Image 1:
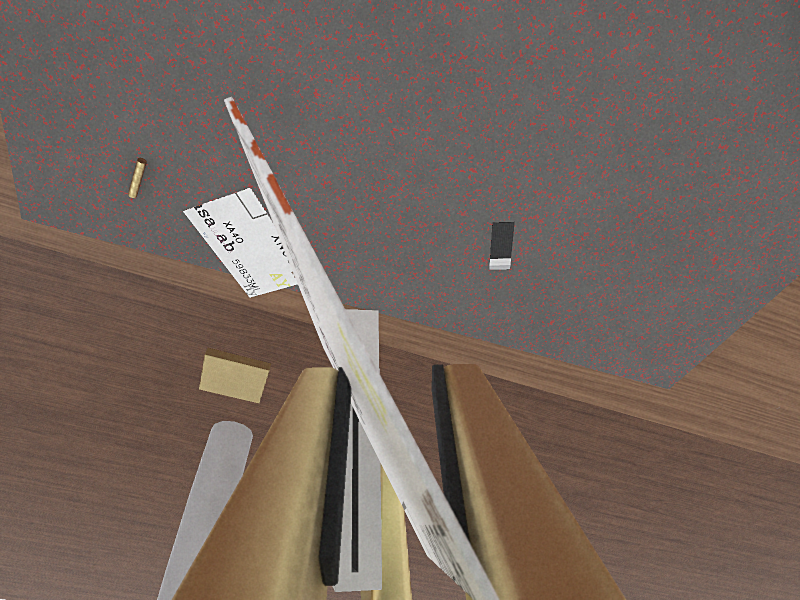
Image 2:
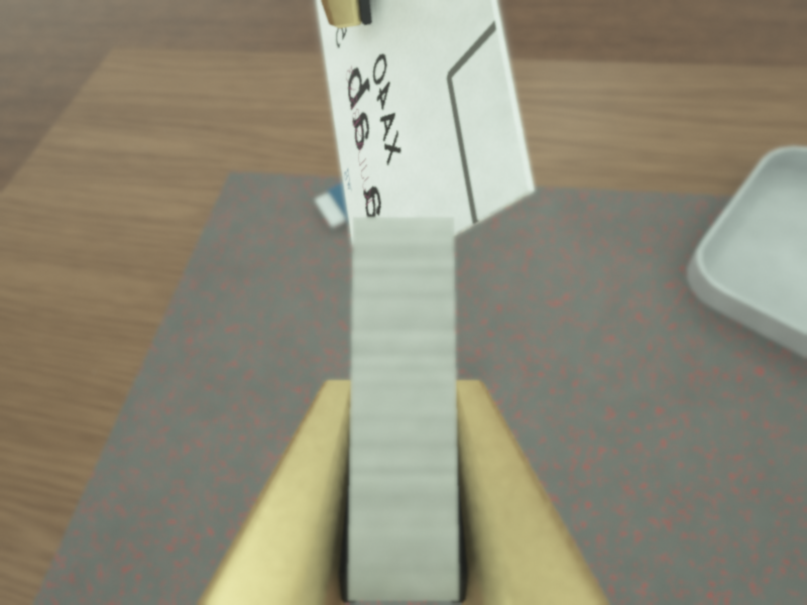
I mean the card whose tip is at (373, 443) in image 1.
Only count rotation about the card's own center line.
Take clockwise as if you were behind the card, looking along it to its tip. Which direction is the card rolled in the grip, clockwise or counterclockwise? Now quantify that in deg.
counterclockwise, 26°
